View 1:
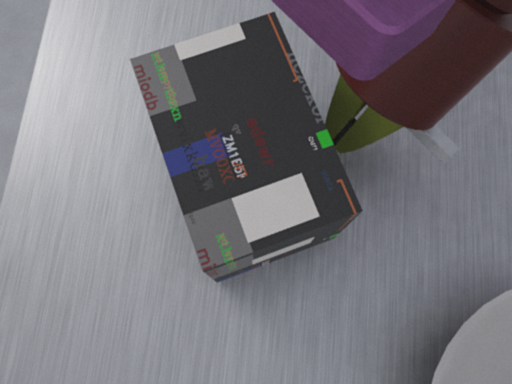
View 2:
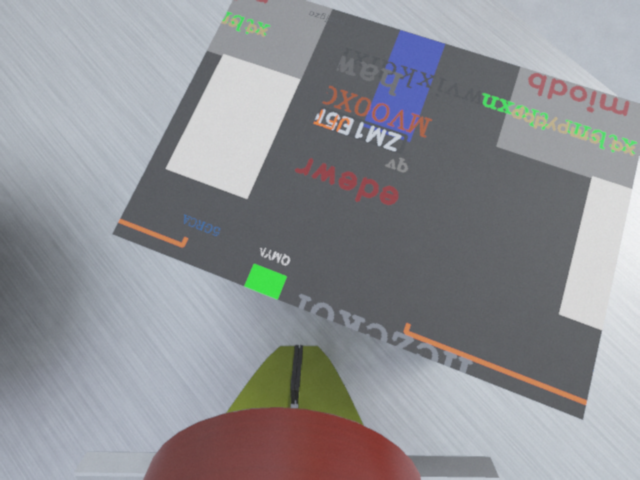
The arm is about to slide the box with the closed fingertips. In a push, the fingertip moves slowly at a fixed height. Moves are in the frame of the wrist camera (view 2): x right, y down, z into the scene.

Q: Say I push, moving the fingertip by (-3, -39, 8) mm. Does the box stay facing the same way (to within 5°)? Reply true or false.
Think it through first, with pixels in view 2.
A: The push goes from (299, 351) to (294, 250).
In view 2, it goes mostly up.
The center of mass is at (367, 214). Projected to the push's height, it's at (363, 223).
The push's line passes left of the center of mass.
Pushing up, left of the center of mass, turns it clockwise.
Answer: false
